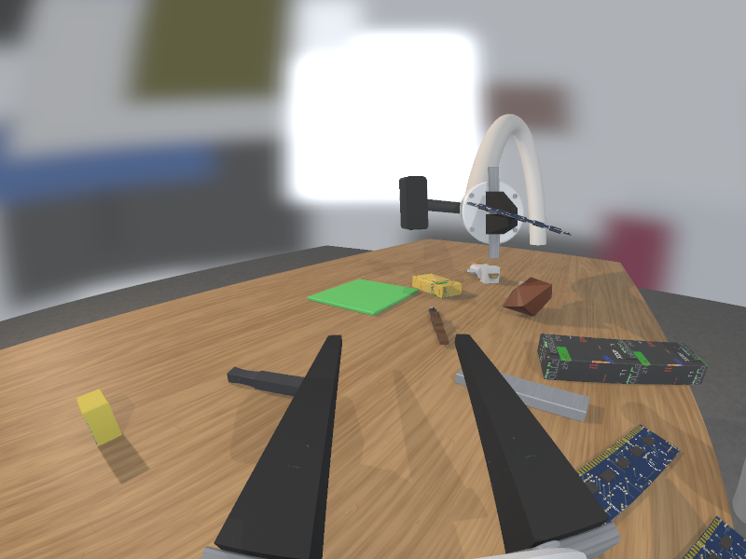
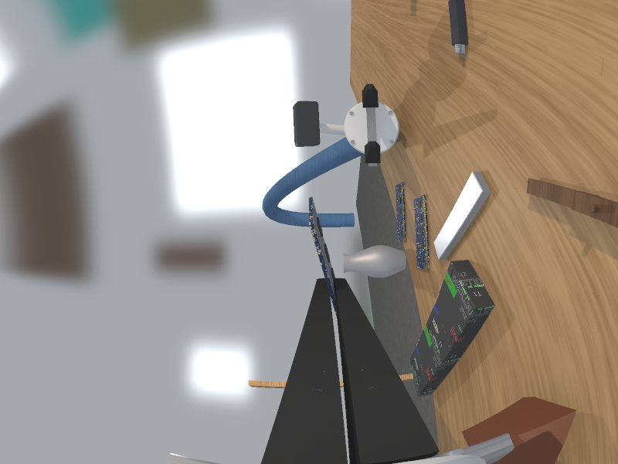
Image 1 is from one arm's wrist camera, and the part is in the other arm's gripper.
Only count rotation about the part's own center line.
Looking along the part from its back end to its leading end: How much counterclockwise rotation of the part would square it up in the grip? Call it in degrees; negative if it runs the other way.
-15.3
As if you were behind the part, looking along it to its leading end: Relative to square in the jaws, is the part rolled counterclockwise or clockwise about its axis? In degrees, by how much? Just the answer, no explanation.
15.3° counterclockwise
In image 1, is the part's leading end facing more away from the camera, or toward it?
Toward
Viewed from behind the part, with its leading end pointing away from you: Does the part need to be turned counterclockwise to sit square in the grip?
No
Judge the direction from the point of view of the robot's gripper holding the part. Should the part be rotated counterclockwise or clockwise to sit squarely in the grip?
Clockwise
